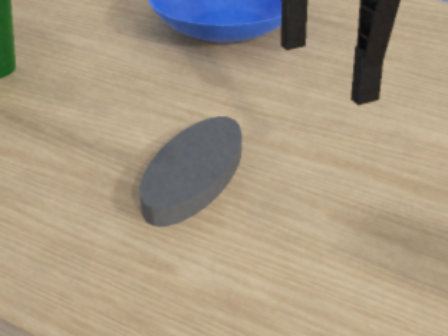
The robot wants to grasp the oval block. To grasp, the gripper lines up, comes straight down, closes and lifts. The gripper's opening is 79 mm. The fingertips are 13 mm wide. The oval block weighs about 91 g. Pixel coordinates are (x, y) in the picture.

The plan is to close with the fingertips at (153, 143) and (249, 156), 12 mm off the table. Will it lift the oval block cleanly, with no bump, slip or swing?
Yes.
